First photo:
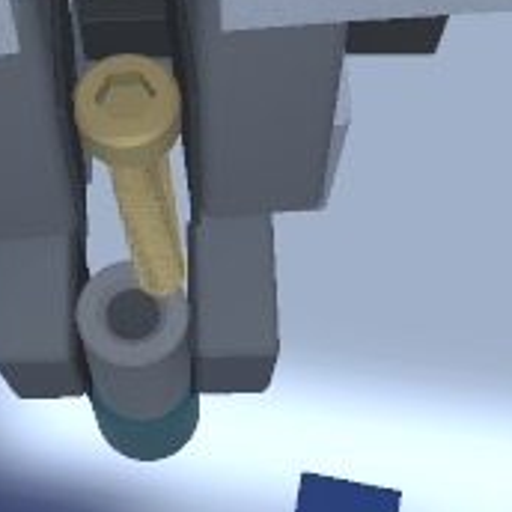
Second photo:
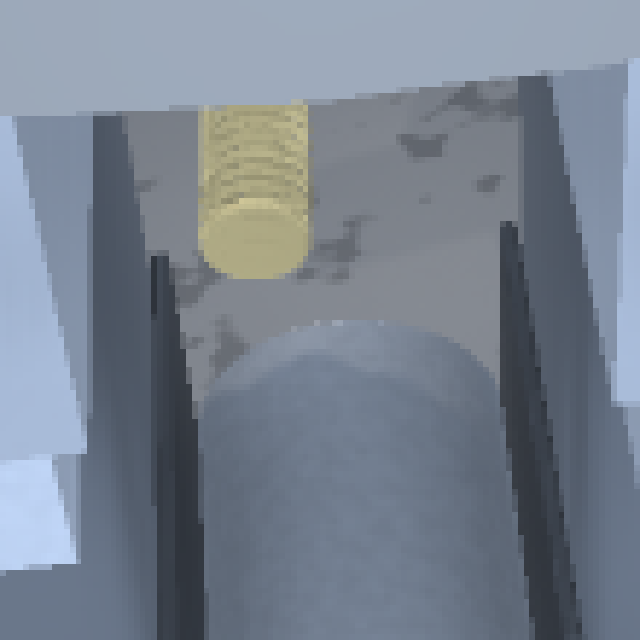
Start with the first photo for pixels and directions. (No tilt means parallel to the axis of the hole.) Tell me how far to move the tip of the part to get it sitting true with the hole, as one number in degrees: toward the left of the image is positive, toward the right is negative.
2°
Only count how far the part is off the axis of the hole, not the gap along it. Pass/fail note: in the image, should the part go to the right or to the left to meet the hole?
To the left
